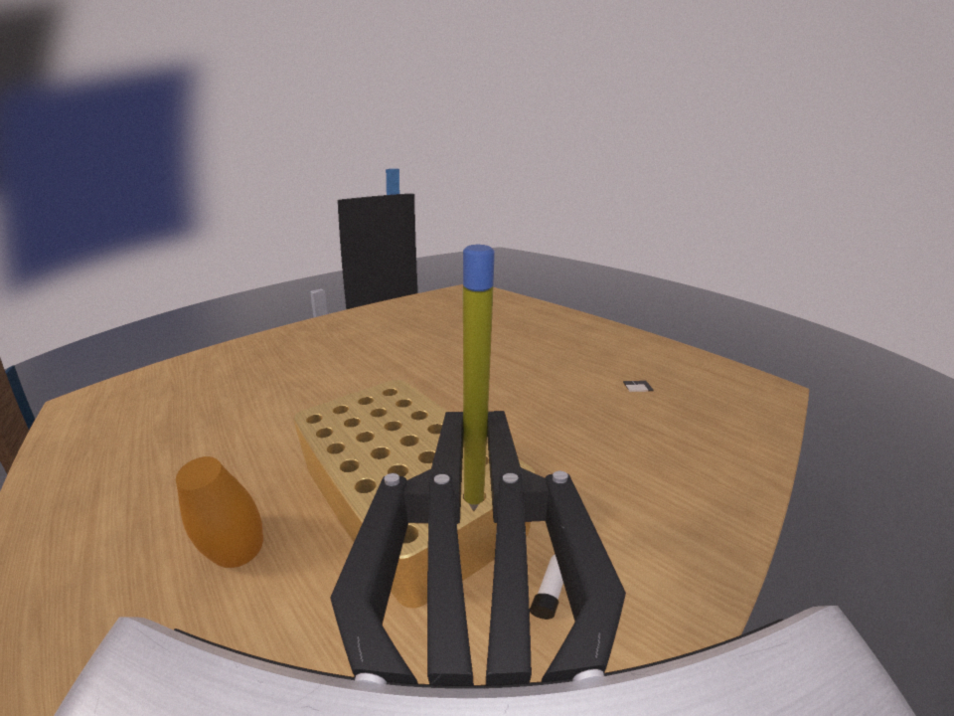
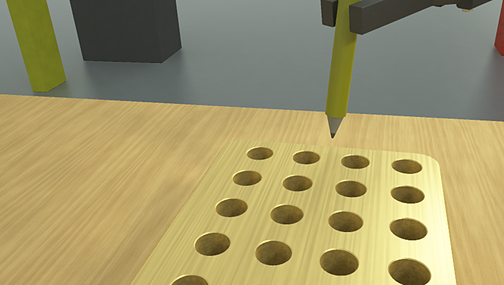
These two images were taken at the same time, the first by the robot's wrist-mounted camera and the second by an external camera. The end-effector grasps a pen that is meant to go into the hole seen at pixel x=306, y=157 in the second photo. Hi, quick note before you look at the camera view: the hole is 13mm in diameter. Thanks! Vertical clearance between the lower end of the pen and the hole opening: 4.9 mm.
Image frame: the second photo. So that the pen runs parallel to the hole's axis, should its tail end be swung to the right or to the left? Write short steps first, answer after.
Leading end at (332, 138)
50 mm back along its center line: (345, 35)
If it were straight, that would be at (335, 37)
The difference has a component of 10.7 px to the right
At about 2.29 px/mm, that's 10.7 / 2.29 = 4.7 mm
Its tail end leans asin(4.7 / 50) = 5° that way, so its leading end points to the left
Answer: left
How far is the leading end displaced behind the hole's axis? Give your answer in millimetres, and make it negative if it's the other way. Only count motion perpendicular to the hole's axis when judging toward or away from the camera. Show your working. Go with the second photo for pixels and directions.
The second photo: leading end at (332, 138), hole at (306, 157)
The first photo: leading end at (473, 510), hole at (474, 495)
Let g be the gap along the axis, d the offset away from the second photo's camera, and s the offset to the right in the second photo
s ≈ 12.4 mm
In the second photo it looks 9.4 mm out along the axis: 0.87 g + 0.5 d - 0.02 s = 9.4
In the first photo it looks -8.1 mm out along the axis: 0.71 g - 0.47 d - 0.52 s = -8.1
Solving: g = 4.9 mm, d = 10.8 mm
Answer: 10.8
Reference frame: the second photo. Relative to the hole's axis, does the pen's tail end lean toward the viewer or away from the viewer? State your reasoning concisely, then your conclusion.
If it were straight, the pen would be seen about 63° from end-on
It's seen about 69° from end-on
Its tail end leans 69 - 63 = 6° away from the viewer, so its leading end points toward the viewer
Answer: away
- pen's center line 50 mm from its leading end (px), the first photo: (475, 444)
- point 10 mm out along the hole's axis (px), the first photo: (474, 482)
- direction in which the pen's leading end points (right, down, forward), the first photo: [-0.02, 0.85, 0.53]
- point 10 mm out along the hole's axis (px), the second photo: (306, 138)
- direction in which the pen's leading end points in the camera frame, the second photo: [-0.05, 0.92, 0.38]
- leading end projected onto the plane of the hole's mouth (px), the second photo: (332, 146)
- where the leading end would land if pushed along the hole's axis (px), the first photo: (473, 516)
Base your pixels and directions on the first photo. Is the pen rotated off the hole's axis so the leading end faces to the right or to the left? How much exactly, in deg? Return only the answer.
left, 1°
